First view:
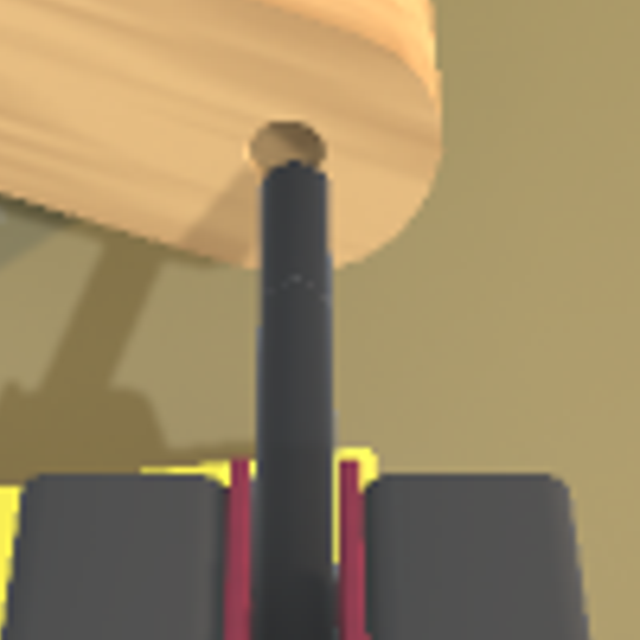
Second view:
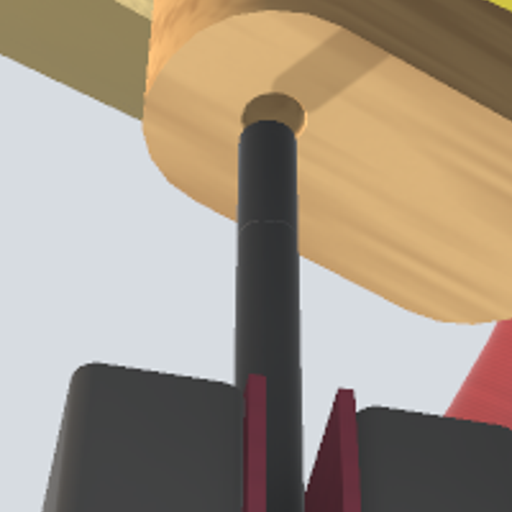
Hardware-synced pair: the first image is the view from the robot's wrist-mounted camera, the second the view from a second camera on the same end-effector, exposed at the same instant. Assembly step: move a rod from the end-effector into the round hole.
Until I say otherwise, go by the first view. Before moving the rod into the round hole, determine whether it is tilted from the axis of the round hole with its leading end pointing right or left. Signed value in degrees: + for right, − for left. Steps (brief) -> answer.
Leading end at (295, 184)
30 mm back along its center line: (295, 515)
If it were straight, that would be at (295, 515)
The difference has a component of 0.0 px right
At about 17.38 px/mm, that's 0.0 / 17.38 = 0.0 mm
Its rear end leans asin(0.0 / 30) = 0° that way
Answer: 0
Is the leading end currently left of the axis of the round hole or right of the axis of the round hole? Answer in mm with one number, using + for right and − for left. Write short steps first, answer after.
Leading end at (295, 184), round hole at (286, 152)
Gap along the axis ≈ 3.3 mm
Pushed straight in, it lands at (295, 155)
Its miss has a component of 9.0 px right
Scale that way ≈ 14.18 px/mm
Offset = 9.0 / 14.18 = 0.6 mm
Answer: +0.6
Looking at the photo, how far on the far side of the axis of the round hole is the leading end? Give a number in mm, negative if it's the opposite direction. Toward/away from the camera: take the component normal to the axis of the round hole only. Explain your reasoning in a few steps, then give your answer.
The first view: leading end at (295, 184), round hole at (286, 152)
The second view: leading end at (267, 139), round hole at (274, 119)
Let g be the gap along the axis, d the offset away from the first view's camera, and s the offset to the right in the first view
s ≈ 0.6 mm
In the first view it looks 2.2 mm out along the axis: 0.62 g + 0.79 d = 2.2
In the second view it looks 1.7 mm out along the axis: 0.61 g - 0.77 d - 0.17 s = 1.7
Solving: g = 3.2 mm, d = 0.2 mm
Answer: +0.2
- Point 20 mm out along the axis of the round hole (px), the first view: (285, 350)
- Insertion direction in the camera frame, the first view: [0.01, -0.49, 0.87]
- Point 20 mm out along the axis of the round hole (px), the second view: (275, 284)
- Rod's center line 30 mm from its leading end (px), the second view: (267, 413)
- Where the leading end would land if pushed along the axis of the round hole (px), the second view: (267, 115)
